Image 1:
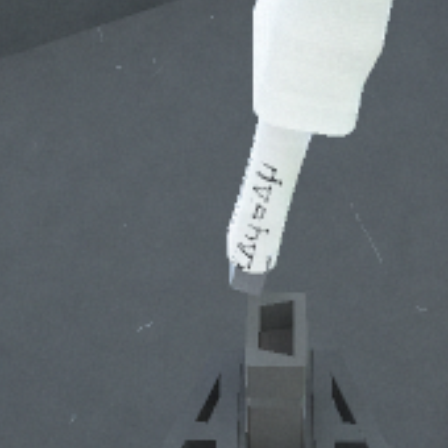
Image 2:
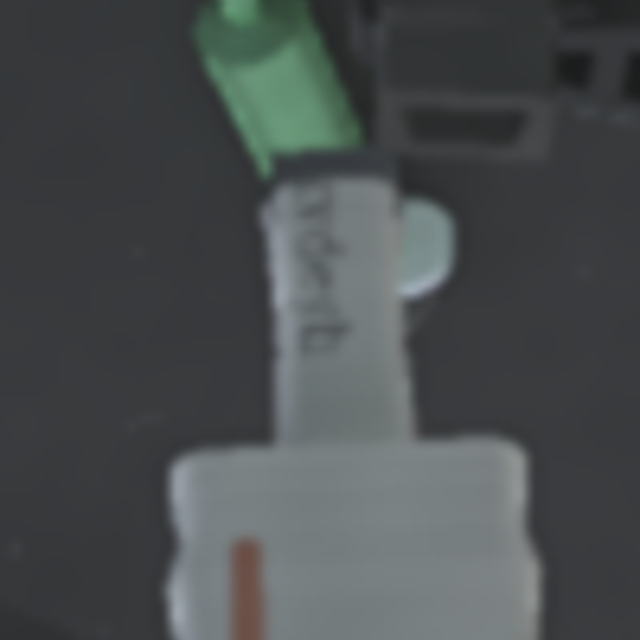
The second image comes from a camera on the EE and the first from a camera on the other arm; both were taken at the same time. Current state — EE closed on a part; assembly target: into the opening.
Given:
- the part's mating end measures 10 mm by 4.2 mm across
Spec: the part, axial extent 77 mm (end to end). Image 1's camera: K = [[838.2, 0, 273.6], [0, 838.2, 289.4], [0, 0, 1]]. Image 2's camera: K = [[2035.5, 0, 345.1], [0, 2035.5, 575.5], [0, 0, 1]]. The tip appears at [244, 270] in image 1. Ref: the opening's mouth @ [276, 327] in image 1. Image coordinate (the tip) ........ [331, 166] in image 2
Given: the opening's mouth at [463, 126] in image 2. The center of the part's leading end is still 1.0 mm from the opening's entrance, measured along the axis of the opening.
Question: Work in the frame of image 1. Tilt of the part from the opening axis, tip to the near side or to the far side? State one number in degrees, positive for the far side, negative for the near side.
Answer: 5

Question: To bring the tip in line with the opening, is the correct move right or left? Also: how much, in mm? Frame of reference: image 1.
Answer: 4.3 mm right

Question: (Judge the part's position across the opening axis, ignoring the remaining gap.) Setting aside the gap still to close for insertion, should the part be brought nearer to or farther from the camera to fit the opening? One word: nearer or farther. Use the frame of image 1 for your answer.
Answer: nearer

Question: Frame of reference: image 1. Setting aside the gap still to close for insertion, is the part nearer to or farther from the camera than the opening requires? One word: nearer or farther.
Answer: farther

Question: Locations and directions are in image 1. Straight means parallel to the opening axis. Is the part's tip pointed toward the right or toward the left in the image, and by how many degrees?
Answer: Toward the left, 12°

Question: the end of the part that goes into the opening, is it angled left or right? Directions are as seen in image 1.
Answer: left
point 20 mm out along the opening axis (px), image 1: [277, 207]
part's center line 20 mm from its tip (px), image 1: [274, 161]
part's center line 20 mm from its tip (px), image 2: [341, 349]
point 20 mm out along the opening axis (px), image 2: [459, 345]
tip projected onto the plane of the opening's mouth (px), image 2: [332, 155]
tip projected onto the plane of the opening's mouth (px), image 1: [245, 275]
